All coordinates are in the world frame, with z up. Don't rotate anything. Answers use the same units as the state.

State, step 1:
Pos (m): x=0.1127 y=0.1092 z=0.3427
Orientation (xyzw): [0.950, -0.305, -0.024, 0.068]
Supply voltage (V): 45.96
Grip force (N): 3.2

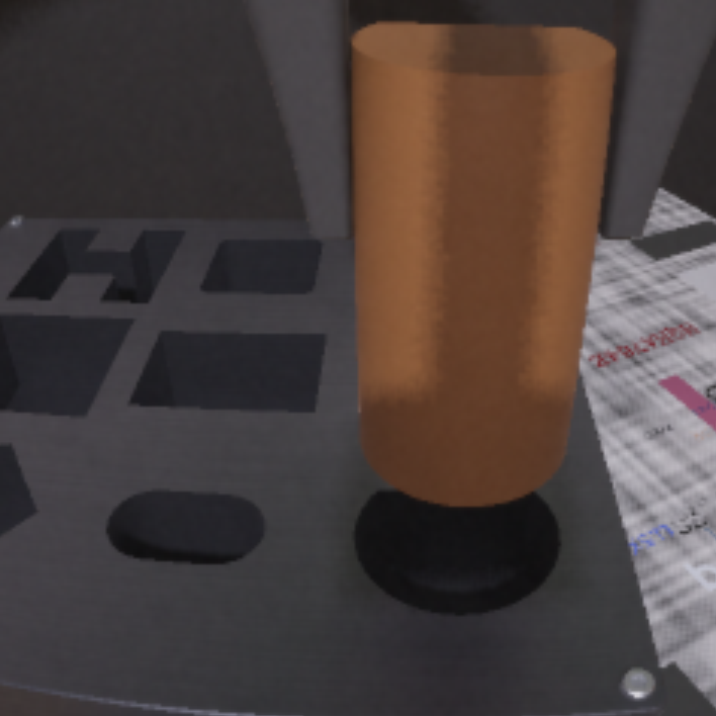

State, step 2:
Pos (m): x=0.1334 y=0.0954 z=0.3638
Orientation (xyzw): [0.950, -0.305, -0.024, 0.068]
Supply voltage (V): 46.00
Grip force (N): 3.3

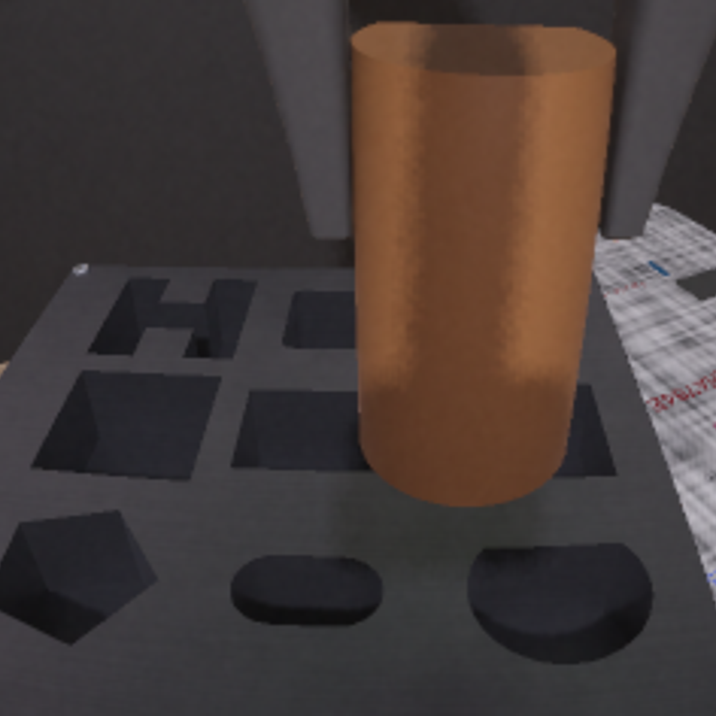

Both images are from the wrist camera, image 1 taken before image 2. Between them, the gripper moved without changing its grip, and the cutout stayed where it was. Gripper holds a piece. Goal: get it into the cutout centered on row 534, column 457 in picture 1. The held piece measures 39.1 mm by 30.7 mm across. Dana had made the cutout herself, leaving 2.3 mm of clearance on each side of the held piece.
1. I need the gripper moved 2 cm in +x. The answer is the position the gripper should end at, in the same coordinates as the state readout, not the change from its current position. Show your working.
Now at x=0.1334 y=0.0954 z=0.3638
Move by x=0.0200 y=0.0000 z=0.0000
x: 0.1334 + 0.0200 = 0.1534
y: 0.0954 + 0.0000 = 0.0954
z: 0.3638 + 0.0000 = 0.3638
Answer: x=0.1534 y=0.0954 z=0.3638

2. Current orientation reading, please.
[0.950, -0.305, -0.024, 0.068]

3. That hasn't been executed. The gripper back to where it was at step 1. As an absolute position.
x=0.1127 y=0.1092 z=0.3427
